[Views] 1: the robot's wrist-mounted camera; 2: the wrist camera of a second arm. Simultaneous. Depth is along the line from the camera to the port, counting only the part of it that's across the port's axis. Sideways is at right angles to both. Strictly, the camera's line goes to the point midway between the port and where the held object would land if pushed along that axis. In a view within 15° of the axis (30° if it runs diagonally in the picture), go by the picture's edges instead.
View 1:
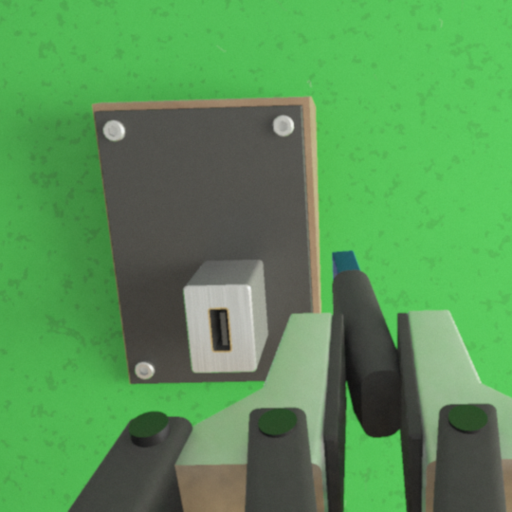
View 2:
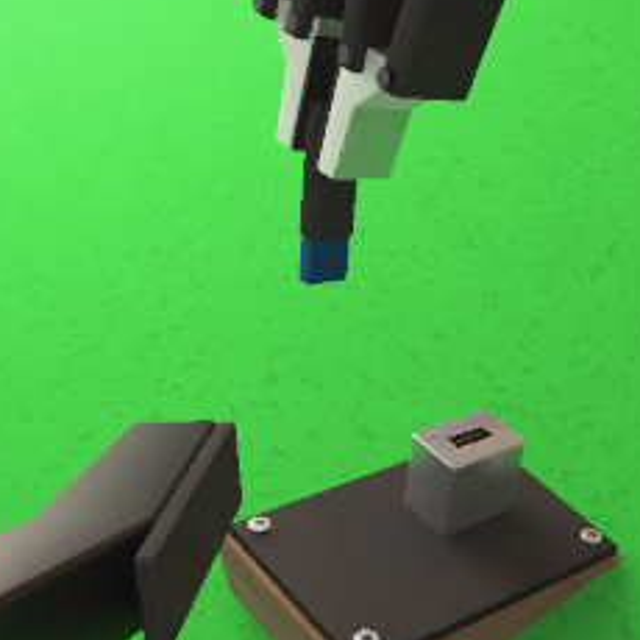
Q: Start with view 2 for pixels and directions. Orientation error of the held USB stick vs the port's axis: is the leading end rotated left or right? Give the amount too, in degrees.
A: Right, 1°

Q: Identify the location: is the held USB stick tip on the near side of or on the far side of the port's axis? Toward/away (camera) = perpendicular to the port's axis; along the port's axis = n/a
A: Far side

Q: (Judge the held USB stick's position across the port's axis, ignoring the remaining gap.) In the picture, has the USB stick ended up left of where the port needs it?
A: Yes

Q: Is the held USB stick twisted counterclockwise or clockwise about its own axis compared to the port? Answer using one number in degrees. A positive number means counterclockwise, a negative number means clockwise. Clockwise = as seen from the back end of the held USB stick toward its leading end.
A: 0

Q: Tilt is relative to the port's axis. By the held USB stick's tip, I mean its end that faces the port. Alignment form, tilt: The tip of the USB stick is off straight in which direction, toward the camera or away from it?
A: The tip is off straight by 10° toward the camera.

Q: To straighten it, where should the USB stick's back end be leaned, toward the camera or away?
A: It should be leaned toward the camera.
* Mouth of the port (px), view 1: [220, 330]
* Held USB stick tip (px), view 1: [343, 277]
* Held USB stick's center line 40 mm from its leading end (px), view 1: [375, 384]
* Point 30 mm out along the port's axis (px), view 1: [192, 383]
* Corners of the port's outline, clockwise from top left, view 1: [208, 309], [227, 308], [231, 351], [213, 351]
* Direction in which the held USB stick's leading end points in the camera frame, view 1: [-0.14, -0.35, 0.93]
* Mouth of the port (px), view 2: [470, 437]
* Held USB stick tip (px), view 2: [322, 280]
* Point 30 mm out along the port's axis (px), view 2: [486, 342]
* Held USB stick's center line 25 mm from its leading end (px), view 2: [329, 184]
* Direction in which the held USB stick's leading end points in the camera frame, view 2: [-0.13, 0.91, 0.39]
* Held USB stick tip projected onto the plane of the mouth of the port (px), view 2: [312, 395]
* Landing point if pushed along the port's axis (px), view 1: [347, 232]

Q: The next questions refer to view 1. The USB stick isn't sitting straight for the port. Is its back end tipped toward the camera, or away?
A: Away

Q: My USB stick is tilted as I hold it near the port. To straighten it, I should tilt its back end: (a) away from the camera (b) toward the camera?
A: b
